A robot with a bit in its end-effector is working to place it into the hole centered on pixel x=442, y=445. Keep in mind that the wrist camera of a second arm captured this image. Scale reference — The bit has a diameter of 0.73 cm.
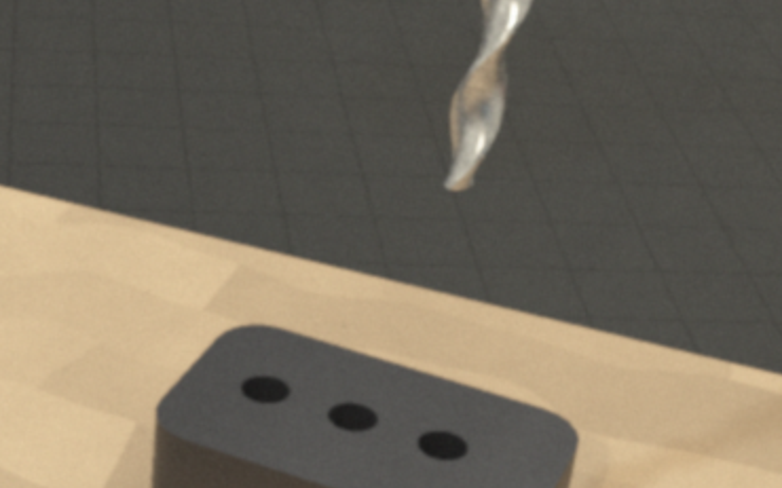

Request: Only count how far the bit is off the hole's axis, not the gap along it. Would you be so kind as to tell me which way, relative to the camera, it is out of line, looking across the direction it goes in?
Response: Away from the camera

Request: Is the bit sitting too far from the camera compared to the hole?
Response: Yes

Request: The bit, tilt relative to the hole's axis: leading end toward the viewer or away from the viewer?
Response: toward

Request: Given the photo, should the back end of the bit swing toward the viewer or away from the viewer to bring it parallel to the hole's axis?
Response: toward

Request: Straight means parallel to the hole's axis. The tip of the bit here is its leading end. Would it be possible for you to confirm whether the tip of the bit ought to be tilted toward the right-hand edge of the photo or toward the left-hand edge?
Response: It ought to be tilted toward the right-hand edge.

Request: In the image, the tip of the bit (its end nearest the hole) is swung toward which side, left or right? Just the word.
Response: left

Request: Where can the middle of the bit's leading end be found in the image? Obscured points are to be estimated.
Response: (458, 182)

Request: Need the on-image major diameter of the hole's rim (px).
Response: 52

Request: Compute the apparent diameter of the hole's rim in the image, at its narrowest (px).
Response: 29

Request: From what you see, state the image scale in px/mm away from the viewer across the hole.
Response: 3.8

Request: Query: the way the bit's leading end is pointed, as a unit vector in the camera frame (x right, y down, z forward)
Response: [-0.19, 0.87, 0.45]

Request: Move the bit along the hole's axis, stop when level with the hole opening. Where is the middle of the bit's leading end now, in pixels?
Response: (421, 423)
